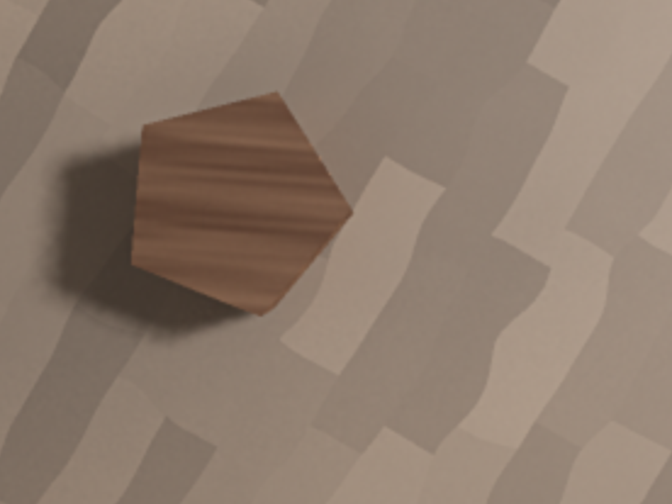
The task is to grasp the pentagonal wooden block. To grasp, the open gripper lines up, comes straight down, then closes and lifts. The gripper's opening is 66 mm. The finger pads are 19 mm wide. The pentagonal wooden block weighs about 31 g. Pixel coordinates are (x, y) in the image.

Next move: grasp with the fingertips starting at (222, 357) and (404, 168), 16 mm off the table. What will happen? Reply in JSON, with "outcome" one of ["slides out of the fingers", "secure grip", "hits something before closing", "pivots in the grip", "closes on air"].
{"outcome": "secure grip"}
